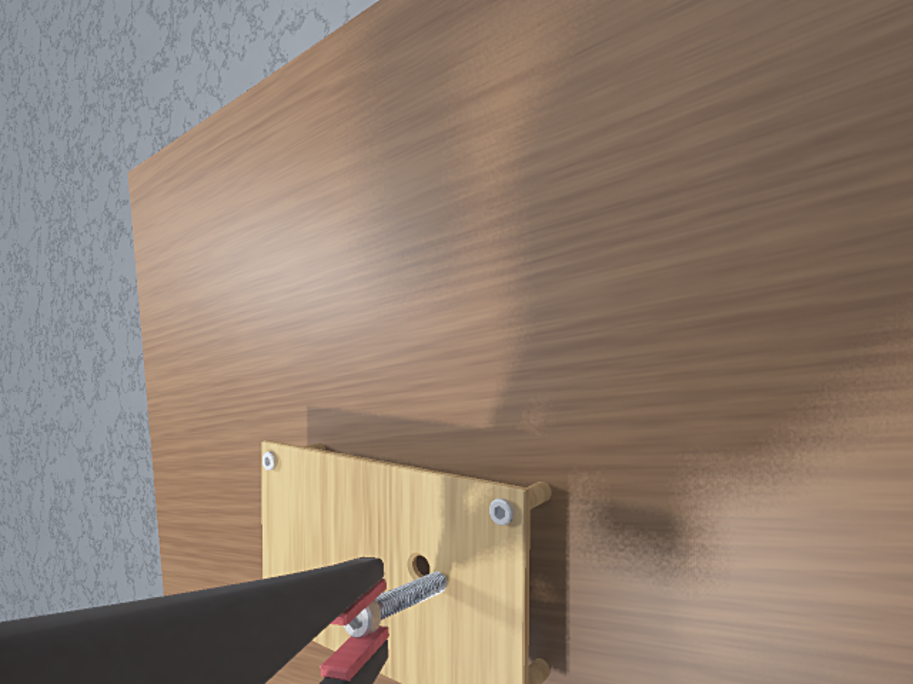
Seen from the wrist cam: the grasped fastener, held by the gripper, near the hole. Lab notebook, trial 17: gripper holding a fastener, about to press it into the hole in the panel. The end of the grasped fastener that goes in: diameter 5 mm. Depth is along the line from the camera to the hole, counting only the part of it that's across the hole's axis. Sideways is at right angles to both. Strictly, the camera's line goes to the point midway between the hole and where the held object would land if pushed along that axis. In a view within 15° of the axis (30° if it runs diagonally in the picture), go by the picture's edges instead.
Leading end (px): (438, 581)
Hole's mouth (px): (418, 567)
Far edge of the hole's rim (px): (411, 572)
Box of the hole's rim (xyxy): [410, 556, 427, 579]
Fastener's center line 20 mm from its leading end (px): (389, 603)
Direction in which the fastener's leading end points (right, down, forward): [0.50, 0.13, 0.85]
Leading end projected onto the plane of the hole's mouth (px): (440, 580)
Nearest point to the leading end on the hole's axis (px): (417, 568)
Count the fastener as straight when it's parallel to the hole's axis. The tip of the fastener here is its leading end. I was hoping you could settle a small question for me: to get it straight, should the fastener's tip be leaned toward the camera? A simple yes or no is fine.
Yes
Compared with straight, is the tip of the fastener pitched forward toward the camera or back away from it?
The tip is pitched back away from the camera.
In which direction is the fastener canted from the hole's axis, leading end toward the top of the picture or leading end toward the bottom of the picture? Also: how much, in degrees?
4° down
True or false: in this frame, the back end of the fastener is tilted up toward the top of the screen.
True
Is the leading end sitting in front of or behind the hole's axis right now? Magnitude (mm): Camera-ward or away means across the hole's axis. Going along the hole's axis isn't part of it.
4.6 mm in front
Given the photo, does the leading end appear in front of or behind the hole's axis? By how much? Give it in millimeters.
4.6 mm in front
